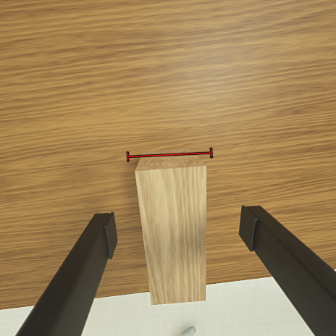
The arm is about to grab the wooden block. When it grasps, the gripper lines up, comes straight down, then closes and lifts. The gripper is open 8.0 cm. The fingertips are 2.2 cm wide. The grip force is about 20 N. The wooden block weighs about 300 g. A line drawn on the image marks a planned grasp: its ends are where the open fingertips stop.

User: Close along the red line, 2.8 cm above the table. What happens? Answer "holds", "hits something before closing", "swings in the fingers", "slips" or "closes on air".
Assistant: holds
